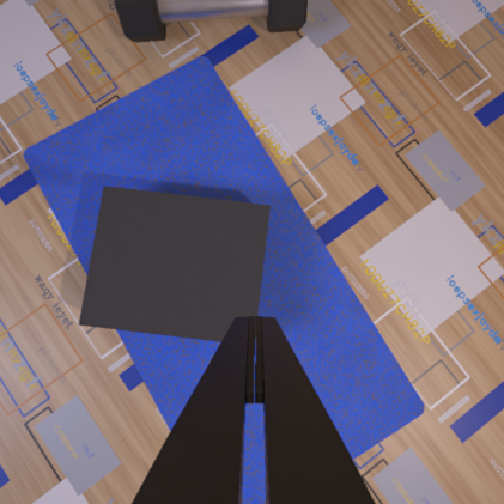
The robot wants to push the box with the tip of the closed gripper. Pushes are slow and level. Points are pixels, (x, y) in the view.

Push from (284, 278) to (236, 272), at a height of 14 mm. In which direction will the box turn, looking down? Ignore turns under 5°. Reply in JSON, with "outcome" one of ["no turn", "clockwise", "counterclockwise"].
{"outcome": "no turn"}
